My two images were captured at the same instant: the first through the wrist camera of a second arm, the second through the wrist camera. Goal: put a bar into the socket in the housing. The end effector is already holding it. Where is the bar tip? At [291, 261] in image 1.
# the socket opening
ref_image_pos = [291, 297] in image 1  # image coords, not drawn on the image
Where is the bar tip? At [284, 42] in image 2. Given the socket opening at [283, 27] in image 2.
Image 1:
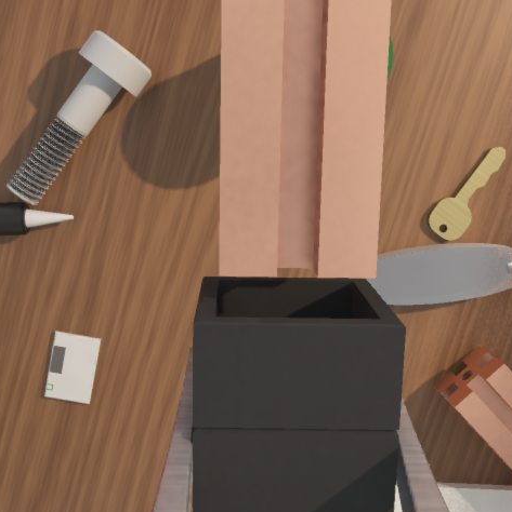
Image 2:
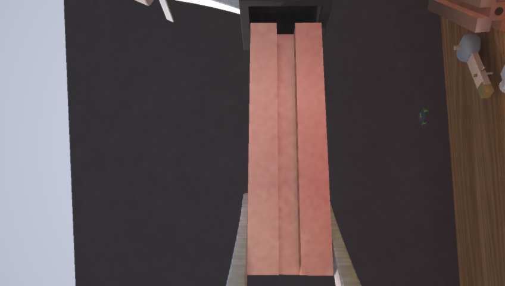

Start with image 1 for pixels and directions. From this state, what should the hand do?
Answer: It's lined up and straight, so push it straight in.
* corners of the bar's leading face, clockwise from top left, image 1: [221, 247], [350, 249], [375, 278], [218, 276]
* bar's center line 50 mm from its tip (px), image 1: [298, 14]
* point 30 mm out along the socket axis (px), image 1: [295, 156]
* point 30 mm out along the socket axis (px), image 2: [284, 86]
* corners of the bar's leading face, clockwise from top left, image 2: [250, 23], [321, 22], [312, 58], [252, 58]
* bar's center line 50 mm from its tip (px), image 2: [285, 146]
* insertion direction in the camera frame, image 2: [0.01, -0.96, 0.30]
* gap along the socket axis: 7.8 mm
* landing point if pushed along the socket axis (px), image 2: [283, 27]
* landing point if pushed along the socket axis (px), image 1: [290, 297]
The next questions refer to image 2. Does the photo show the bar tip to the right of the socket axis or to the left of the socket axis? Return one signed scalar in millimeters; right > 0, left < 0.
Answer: 0.1
